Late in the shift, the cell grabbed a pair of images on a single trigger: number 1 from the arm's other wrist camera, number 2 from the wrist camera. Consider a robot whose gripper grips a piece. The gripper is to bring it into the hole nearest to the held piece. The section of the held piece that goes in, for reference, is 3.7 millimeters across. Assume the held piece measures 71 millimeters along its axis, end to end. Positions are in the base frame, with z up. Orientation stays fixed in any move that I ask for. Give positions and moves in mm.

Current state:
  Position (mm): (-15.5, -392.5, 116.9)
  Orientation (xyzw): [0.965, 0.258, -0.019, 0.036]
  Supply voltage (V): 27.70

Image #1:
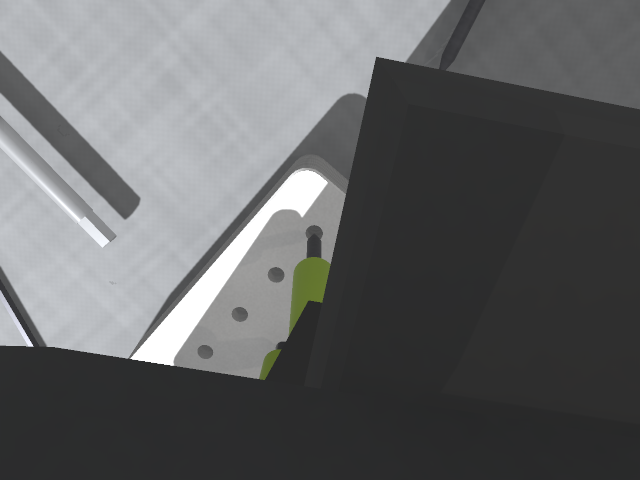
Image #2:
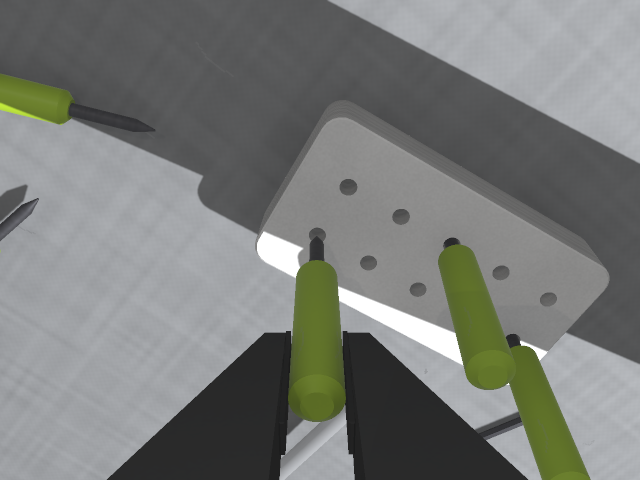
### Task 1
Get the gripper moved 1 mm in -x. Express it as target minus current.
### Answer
(-1.0, 0.0, 0.0)

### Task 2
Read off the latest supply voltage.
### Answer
27.70 V
